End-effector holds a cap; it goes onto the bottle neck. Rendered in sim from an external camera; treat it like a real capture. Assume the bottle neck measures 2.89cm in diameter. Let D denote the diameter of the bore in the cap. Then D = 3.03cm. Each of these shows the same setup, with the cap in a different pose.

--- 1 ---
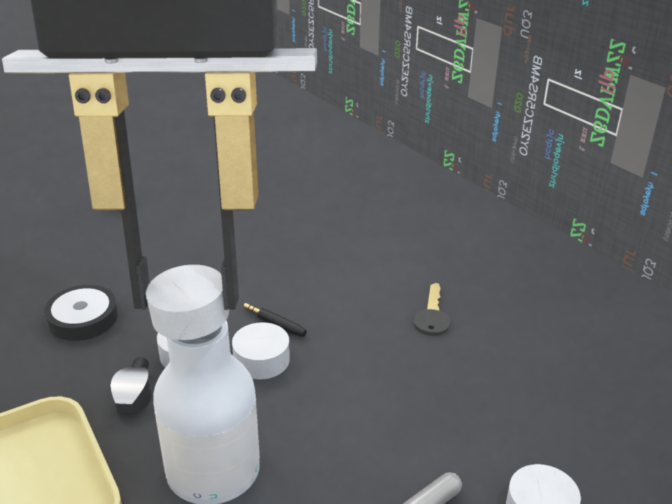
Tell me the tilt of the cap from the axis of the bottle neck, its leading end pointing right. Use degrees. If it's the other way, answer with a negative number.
3
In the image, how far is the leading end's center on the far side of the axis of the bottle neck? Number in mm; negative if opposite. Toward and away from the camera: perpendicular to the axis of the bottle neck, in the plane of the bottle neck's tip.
-7
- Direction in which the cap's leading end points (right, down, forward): [0.05, 0.82, 0.56]
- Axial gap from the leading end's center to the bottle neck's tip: 13 mm

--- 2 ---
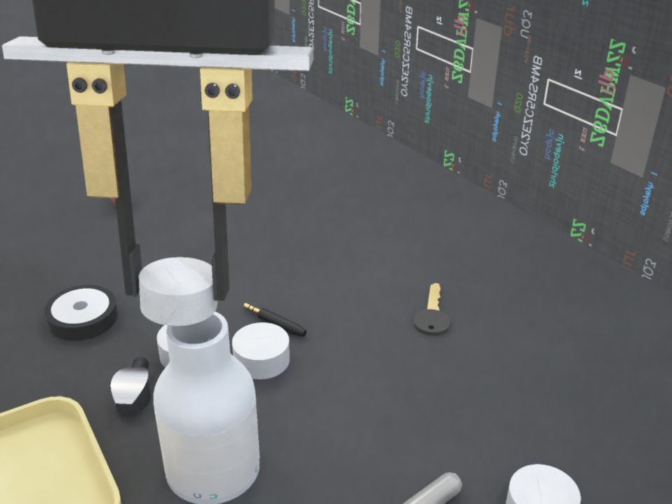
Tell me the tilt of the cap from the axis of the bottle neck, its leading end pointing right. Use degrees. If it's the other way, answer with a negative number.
-5
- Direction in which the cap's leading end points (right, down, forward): [-0.07, 0.88, 0.47]
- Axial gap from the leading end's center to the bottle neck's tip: 13 mm

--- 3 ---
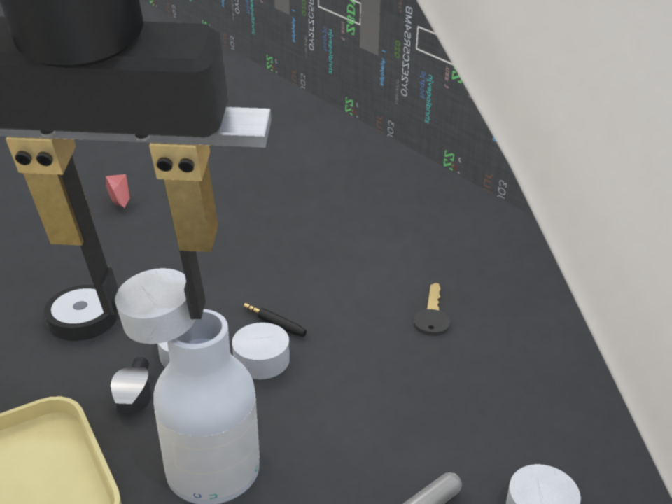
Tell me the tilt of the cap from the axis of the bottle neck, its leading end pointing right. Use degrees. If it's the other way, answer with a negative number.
5
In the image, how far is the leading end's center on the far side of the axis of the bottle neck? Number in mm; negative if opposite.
6
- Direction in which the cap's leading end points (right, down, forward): [0.08, 0.78, 0.62]
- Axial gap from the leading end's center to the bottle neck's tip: 4 mm

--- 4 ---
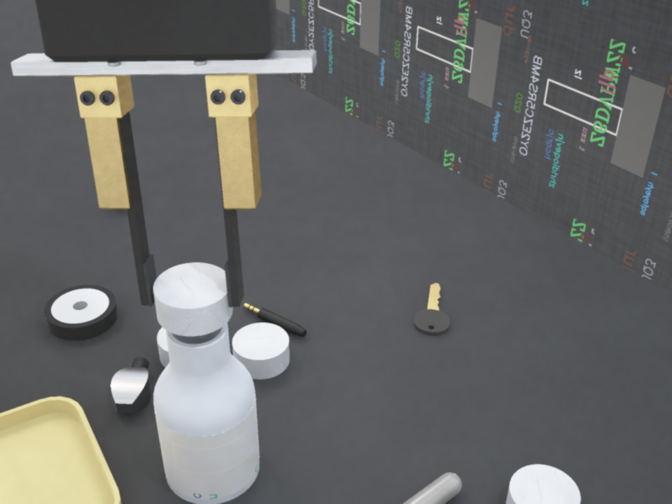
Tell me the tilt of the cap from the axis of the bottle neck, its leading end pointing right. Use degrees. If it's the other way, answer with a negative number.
-1
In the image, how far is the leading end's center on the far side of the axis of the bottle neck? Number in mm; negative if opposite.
0
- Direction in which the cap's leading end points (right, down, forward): [-0.02, 0.82, 0.57]
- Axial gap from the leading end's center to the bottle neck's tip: 9 mm

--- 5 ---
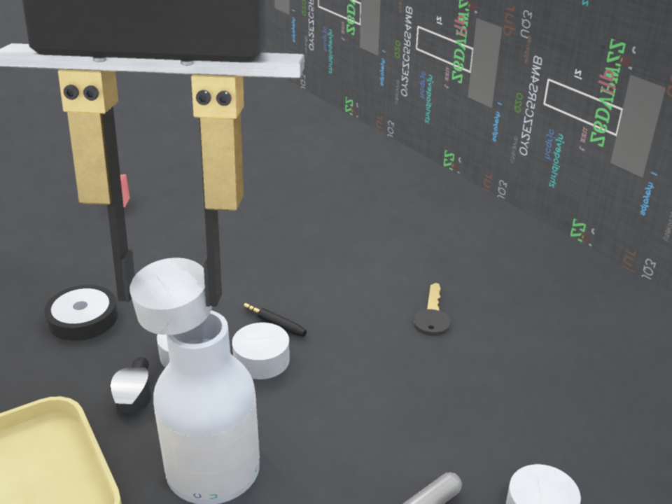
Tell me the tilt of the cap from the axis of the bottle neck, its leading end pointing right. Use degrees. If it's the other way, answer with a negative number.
4
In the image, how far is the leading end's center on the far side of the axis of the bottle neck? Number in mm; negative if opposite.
2
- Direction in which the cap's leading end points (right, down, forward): [0.05, 0.76, 0.64]
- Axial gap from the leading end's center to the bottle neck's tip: 11 mm

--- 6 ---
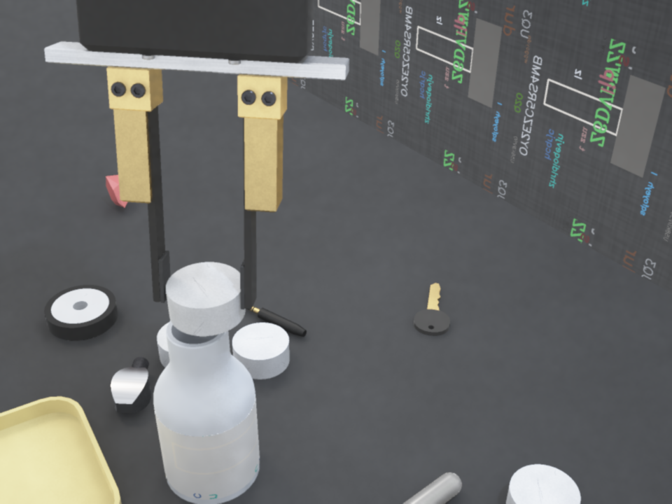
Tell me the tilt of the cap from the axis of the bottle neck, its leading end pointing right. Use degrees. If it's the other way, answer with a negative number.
0
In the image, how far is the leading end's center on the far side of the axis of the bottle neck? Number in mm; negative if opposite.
-3
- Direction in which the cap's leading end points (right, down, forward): [-0.01, 0.82, 0.57]
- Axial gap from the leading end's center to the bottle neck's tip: 10 mm
